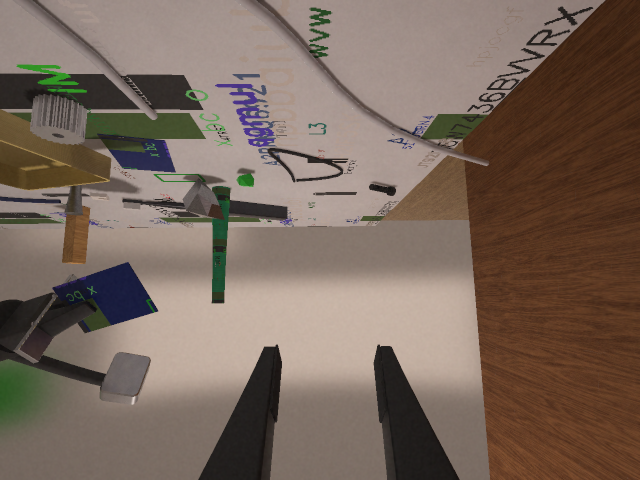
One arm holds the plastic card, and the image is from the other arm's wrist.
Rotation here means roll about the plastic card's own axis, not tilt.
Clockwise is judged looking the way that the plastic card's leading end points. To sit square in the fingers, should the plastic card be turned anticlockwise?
no

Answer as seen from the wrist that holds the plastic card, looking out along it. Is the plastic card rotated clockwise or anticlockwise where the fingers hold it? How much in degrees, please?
anticlockwise, 18°

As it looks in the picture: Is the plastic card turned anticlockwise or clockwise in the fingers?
clockwise

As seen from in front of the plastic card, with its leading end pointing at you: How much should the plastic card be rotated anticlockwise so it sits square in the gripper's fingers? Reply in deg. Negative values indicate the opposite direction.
18

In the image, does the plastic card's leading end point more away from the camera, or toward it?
toward
